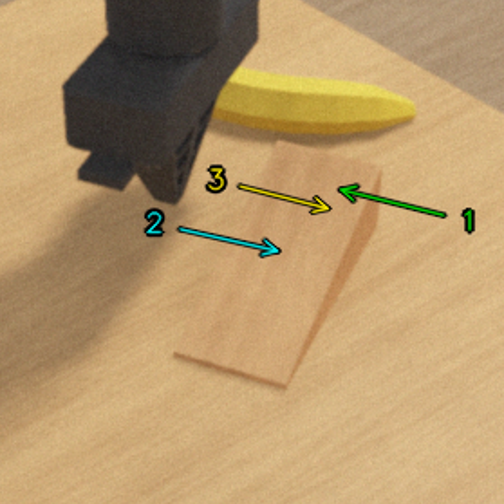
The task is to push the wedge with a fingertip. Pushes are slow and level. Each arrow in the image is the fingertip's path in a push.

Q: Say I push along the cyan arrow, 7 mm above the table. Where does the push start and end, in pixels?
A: From (180, 229) to (277, 250)

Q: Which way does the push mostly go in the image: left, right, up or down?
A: right

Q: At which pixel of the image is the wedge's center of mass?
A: (294, 245)

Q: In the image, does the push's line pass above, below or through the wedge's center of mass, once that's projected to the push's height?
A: Through it

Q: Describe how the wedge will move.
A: It slides along with almost no turn.
